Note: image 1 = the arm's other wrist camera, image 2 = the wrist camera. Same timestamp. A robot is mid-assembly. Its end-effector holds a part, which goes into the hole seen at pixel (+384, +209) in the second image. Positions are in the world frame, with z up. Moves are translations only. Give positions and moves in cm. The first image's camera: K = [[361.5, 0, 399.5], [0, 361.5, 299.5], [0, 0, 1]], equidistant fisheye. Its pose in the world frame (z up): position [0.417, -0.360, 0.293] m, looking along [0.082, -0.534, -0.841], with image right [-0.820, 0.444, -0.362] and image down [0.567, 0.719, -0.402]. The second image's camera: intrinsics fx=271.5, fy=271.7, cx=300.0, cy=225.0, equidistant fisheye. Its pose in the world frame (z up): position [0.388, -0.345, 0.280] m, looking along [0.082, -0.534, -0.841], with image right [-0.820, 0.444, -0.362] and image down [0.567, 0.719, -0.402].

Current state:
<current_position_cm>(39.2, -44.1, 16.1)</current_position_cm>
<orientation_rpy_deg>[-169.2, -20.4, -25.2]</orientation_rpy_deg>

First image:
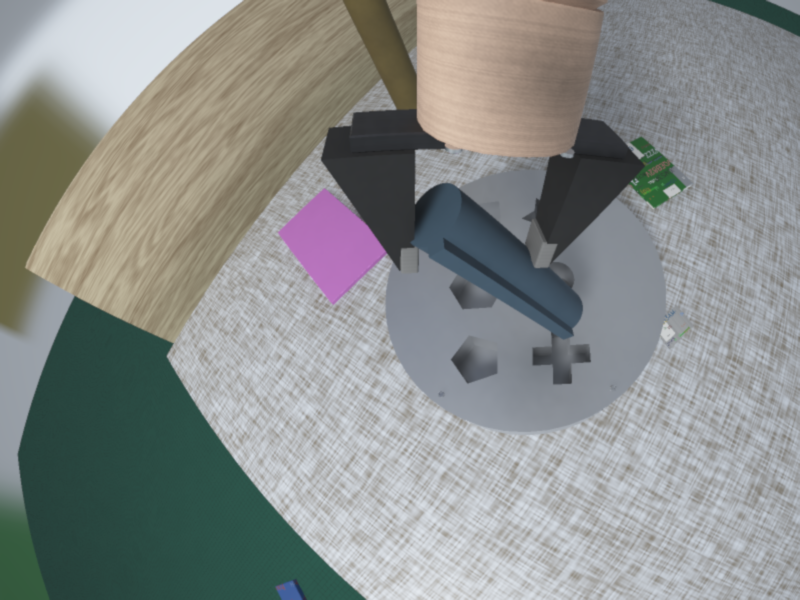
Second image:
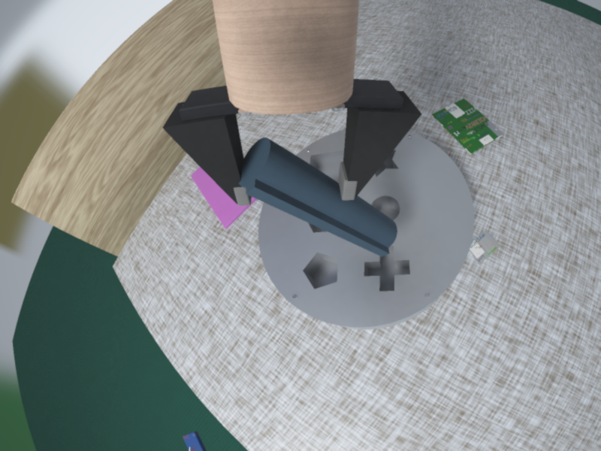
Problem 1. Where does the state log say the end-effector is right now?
(39.2, -44.1, 16.1)
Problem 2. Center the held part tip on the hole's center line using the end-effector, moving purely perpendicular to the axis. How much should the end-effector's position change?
(-2.5, -3.6, 0.0)
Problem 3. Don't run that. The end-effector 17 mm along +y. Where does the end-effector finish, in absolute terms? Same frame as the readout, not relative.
(39.2, -42.4, 16.1)
